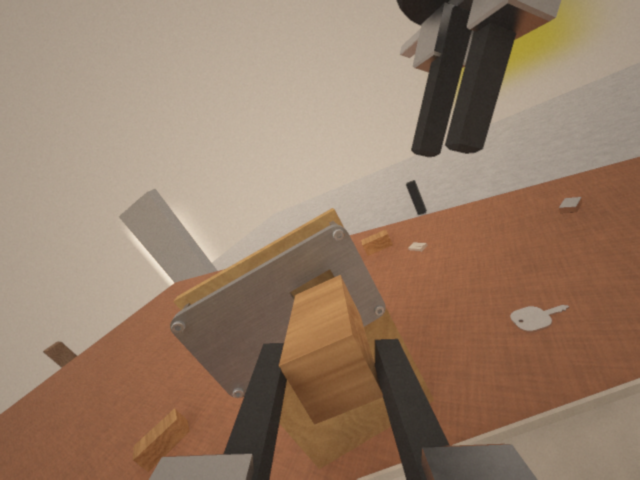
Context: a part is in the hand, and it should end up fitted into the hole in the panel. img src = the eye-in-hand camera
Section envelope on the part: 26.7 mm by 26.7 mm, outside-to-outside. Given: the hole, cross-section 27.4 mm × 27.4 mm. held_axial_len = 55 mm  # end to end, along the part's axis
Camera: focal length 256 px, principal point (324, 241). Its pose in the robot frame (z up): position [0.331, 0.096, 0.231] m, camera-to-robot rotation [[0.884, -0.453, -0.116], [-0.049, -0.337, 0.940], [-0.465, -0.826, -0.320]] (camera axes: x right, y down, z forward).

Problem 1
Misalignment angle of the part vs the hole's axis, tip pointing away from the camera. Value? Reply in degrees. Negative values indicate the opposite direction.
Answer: 6
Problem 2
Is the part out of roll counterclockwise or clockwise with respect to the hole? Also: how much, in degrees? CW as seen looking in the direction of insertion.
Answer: 3° clockwise
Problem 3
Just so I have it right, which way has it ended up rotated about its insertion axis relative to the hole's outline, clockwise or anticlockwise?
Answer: Clockwise
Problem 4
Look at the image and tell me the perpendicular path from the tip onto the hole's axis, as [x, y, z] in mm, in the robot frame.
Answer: [-3.0, -0.4, -1.1]
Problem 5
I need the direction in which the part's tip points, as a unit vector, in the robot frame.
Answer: [-0.02, 0.99, -0.12]
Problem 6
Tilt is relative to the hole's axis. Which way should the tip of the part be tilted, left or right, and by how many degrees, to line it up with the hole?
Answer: Left, 9 degrees
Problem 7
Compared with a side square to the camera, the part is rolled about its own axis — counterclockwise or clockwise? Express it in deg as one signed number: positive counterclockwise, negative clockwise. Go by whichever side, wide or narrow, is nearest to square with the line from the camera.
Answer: 23
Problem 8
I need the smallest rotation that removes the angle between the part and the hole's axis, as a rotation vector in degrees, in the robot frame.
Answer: [7, 1, 7]
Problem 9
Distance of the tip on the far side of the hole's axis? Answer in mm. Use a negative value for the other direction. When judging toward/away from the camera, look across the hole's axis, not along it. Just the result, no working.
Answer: -2
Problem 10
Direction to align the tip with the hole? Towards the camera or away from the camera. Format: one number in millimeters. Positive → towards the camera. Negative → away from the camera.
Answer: -2
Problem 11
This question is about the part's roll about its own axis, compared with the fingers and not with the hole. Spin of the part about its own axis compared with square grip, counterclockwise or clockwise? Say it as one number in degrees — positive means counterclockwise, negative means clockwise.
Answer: 24
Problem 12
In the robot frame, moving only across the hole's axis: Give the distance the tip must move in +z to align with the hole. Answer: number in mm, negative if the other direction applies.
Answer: -1
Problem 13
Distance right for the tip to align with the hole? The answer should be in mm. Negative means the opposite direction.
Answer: -3
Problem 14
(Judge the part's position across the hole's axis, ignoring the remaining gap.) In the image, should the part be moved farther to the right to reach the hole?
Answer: No
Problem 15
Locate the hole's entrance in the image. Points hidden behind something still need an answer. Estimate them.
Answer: (320, 298)
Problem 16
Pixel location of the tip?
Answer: (328, 305)
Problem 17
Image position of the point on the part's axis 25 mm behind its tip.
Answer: (329, 331)
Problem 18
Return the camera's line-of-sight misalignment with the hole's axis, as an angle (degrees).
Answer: 30
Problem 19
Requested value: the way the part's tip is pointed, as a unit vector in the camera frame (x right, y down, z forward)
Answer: [-0.01, -0.23, 0.97]
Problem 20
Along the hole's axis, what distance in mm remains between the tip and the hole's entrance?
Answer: 13 mm
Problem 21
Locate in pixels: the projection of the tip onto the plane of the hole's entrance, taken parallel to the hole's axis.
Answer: (324, 294)
